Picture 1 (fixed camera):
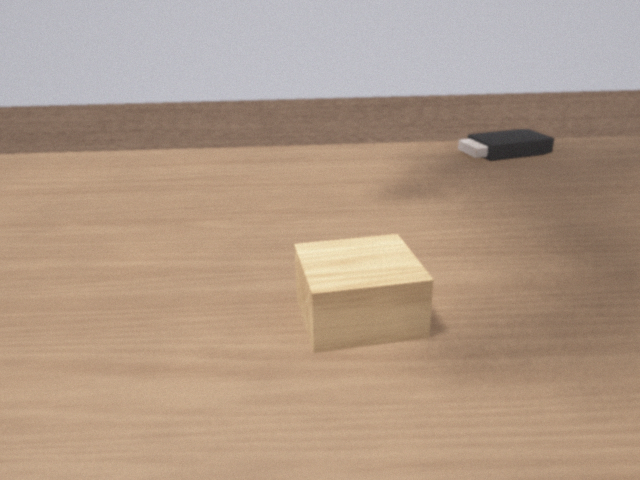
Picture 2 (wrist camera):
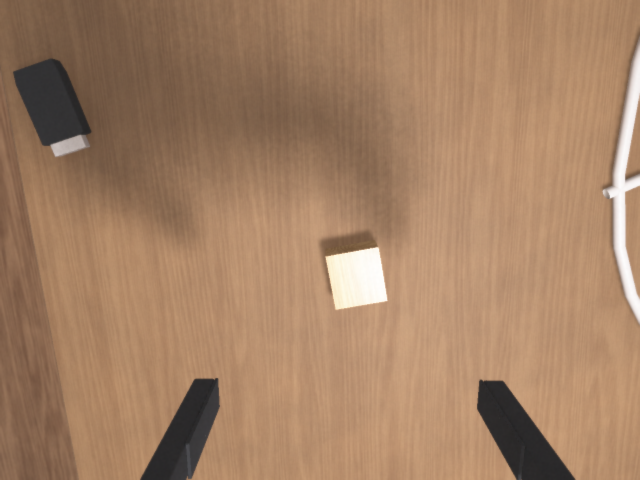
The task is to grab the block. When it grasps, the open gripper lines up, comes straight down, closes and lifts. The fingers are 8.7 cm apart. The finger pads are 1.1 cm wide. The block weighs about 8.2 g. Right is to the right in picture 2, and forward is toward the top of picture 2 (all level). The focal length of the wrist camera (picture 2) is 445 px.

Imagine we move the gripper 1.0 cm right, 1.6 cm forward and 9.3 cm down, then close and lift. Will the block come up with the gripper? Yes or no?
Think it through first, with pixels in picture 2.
Open fingertips: (276, 268) and (440, 268)
Their height above the table: 1.1 cm
Way in: clear.
The fingers overlap it by 0.6 cm from their tips.
Width at the pads: 2.9 cm
Once gripped, the pads press on it about 10° from head-on.
Weight: about 8.2 g
Center of mass: (355, 274), 0.4 cm horizontally from the middle of where it's gripped
The pads can hold that.
Answer: Yes

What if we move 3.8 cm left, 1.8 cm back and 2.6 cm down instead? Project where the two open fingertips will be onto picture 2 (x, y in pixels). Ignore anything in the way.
(143, 395) and (358, 396)

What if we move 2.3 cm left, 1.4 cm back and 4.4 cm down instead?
(192, 365) and (389, 366)

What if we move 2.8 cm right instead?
(303, 392) and (562, 394)

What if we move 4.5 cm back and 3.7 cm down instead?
(243, 438) and (441, 439)

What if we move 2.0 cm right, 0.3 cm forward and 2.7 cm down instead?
(285, 347) and (506, 348)

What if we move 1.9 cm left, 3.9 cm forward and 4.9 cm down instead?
(197, 245) and (401, 245)

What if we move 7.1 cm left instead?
(10, 391) and (266, 392)
